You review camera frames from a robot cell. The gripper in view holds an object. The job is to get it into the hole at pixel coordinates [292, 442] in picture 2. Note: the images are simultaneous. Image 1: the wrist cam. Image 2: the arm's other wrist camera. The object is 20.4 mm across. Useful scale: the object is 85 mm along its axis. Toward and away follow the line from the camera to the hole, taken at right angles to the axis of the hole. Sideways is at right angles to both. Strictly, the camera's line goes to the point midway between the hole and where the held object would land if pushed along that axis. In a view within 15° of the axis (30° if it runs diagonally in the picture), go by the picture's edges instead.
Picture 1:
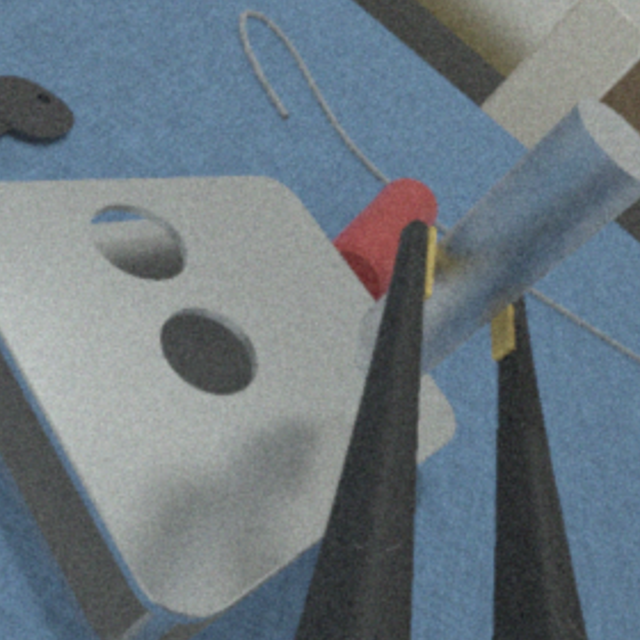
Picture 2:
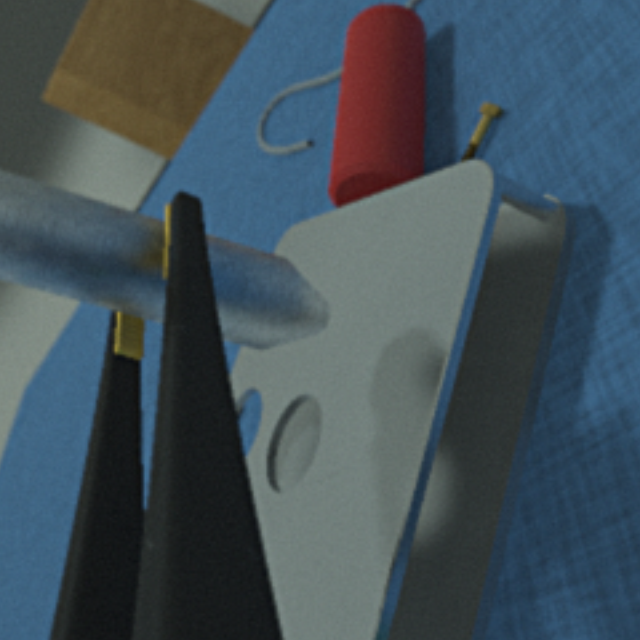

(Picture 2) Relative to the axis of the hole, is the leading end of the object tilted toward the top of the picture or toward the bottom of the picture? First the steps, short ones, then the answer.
Leading end at (320, 317)
50 mm back along its center line: (104, 255)
If it were straight, that would be at (112, 223)
The difference has a component of 33.6 px toward the bottom of the picture
At about 4.9 px/mm, that's 33.6 / 4.9 = 6.9 mm
Its back end leans asin(6.9 / 50) = 8° that way, so its leading end points toward the top of the picture
=> Up

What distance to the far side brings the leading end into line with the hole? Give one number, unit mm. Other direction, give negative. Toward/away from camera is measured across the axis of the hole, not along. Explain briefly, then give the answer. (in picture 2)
Picture 2: leading end at (320, 317), hole at (292, 442)
Picture 1: leading end at (368, 368), hole at (211, 349)
Let g be the gap along the axis, d the offset away from picture 2's camera, and s the offset downward in picture 2
s ≈ -28.4 mm
In picture 2 it looks 3.2 mm out along the axis: 0.9 g + 0.44 d + 0.04 s = 3.2
In picture 1 it looks 32.1 mm across the axis (right is positive): -0.83 d - 0.56 s = 32.1
Solving: g = 14.4 mm, d = -19.5 mm
=> +19.5

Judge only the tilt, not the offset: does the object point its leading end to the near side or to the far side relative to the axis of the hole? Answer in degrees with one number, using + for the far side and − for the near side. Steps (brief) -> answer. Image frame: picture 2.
If it were straight, the object would be seen about 65° from end-on
It's seen about 60° from end-on
Its back end leans 65 - 60 = 5° to the near side, so its leading end points to the far side
=> +5
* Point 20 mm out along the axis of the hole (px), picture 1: (256, 297)
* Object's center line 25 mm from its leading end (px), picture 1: (426, 315)
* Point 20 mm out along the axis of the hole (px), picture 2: (220, 411)
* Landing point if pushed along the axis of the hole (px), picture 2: (376, 343)
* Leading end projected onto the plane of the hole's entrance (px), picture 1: (334, 400)
